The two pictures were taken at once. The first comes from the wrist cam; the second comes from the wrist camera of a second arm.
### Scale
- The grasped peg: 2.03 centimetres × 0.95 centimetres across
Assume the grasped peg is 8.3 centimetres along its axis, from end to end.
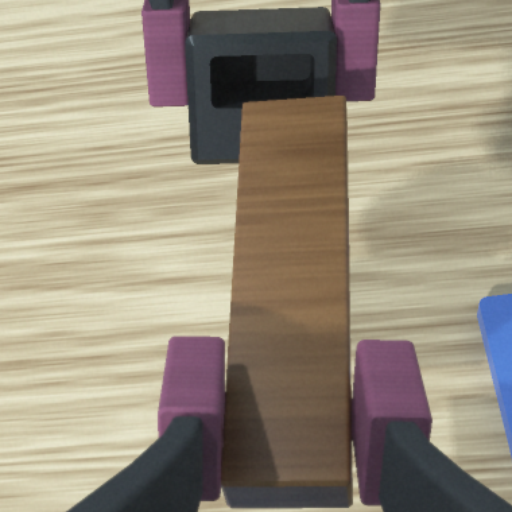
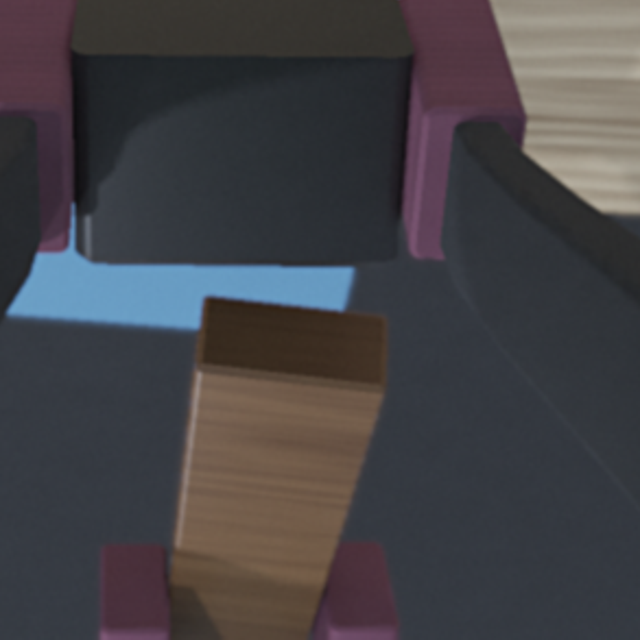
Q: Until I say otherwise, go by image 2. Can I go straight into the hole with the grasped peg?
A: Not yet. Swing the grasped peg's back end 4° right and 27° toward the camera, pivoting on its leading end. Roll it 5° clockwise, as seen from its back end. Shift the grasped peg 6 mm left and 3 mm toward the camera. Then push it straight in.

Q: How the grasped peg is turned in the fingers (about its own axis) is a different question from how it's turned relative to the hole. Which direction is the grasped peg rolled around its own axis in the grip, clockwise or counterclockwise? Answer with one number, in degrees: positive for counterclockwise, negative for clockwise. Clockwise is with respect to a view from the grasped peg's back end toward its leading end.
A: 7
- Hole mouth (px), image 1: [262, 81]
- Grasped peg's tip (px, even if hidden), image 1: [295, 114]
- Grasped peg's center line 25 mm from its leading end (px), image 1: [293, 211]
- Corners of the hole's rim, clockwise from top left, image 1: [209, 56], [314, 53], [313, 106], [211, 109]
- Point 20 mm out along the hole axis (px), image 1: [262, 111]
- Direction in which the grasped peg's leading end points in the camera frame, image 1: [0.07, -0.85, 0.52]
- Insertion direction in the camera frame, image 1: [0.05, -0.52, 0.85]
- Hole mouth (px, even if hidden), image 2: [236, 225]
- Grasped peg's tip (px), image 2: [293, 340]
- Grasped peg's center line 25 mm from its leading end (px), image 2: [272, 442]
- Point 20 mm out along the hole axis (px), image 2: [231, 387]
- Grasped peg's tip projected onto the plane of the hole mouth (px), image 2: [299, 215]
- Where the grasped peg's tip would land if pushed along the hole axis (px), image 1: [293, 91]

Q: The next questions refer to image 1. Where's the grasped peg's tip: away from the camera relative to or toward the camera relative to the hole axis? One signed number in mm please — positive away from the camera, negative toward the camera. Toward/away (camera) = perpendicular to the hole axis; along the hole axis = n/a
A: 3

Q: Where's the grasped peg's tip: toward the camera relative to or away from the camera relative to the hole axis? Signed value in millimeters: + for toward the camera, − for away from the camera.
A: -3

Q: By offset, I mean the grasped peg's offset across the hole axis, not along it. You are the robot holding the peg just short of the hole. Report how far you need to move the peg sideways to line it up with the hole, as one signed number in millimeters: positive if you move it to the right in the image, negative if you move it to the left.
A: -6 mm
